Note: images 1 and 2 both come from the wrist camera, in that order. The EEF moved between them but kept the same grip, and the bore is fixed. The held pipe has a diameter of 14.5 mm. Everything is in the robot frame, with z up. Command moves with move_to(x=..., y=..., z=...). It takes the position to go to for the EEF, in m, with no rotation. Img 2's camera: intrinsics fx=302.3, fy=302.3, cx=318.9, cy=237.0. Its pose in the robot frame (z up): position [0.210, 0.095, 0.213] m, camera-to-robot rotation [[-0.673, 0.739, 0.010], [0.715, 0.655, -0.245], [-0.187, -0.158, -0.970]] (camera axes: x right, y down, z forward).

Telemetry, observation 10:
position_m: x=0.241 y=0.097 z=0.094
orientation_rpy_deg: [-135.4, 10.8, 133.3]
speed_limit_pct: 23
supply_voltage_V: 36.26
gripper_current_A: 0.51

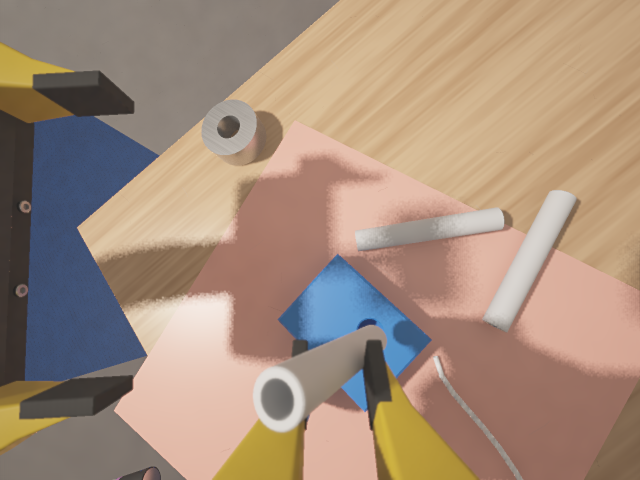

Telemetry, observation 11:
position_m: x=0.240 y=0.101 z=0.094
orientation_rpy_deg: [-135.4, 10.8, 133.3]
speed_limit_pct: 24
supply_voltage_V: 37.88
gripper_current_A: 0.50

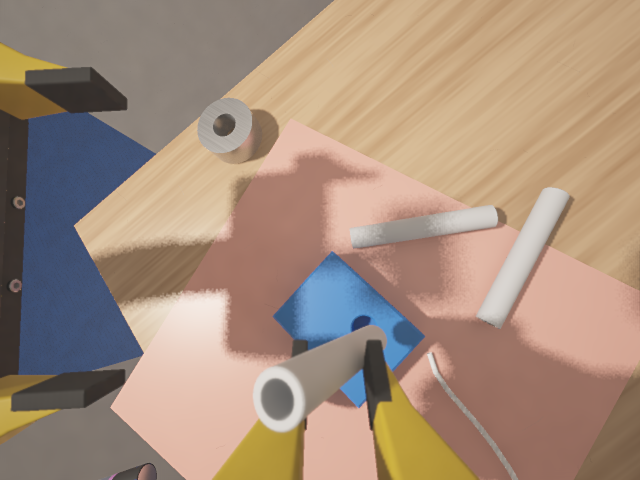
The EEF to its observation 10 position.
move_to(x=0.241, y=0.097, z=0.094)
